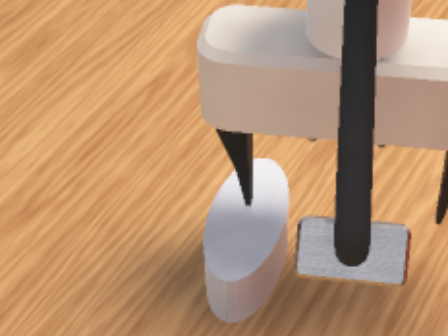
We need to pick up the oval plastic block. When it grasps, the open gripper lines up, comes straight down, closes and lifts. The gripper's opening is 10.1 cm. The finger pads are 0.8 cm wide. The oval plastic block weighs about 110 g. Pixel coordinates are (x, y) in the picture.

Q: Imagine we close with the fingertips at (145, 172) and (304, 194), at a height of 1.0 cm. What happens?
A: It slips out as the fingers close.
